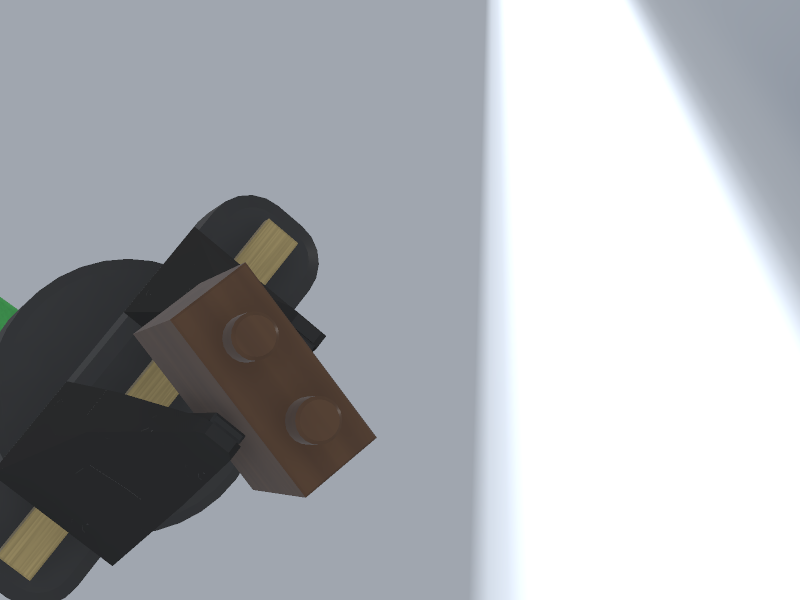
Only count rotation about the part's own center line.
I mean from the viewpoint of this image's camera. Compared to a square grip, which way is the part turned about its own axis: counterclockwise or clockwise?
clockwise
